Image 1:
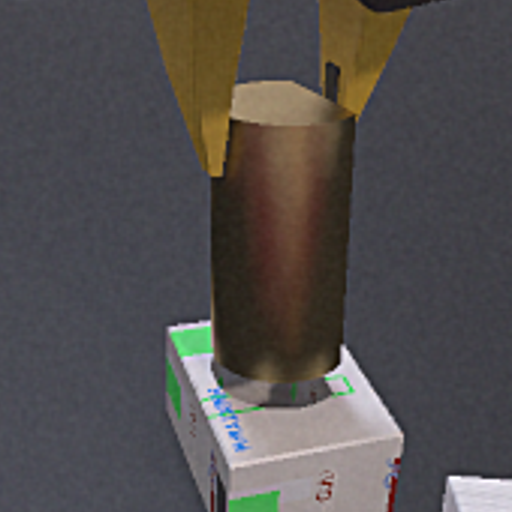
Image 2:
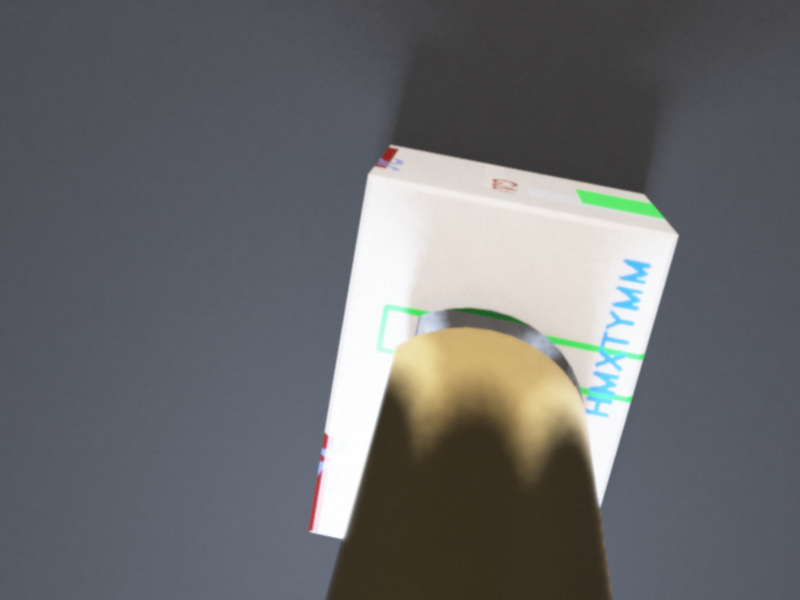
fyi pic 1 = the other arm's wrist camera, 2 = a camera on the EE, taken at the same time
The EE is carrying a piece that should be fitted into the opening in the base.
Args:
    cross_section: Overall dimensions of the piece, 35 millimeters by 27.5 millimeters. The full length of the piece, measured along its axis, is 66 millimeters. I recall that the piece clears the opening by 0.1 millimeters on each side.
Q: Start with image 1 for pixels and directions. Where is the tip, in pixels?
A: (279, 347)
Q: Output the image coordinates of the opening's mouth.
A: (278, 367)
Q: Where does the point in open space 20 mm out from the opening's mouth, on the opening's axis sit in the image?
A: (282, 303)
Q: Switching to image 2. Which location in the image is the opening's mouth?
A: (466, 417)
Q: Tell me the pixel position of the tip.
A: (466, 436)
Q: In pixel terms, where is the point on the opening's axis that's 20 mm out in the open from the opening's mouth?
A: (462, 483)
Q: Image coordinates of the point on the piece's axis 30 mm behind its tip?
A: (452, 577)
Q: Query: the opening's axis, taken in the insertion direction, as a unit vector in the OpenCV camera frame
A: [0.10, -0.31, 0.95]
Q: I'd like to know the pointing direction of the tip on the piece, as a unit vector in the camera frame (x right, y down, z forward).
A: [0.12, -0.40, 0.91]
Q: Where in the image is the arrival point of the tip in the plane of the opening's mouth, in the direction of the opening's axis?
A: (467, 417)
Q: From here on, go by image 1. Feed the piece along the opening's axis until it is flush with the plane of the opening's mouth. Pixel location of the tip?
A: (277, 367)
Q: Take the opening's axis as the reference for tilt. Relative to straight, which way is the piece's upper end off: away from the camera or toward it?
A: Its upper end is off away from the camera.
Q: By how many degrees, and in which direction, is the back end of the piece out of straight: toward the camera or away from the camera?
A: 5.7°, away from the camera
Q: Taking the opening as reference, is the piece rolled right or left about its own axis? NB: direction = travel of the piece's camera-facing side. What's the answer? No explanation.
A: right
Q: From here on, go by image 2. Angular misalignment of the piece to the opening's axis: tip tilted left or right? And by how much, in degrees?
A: right, 1.2°
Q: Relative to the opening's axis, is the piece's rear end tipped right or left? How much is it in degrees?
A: left, 1.2°
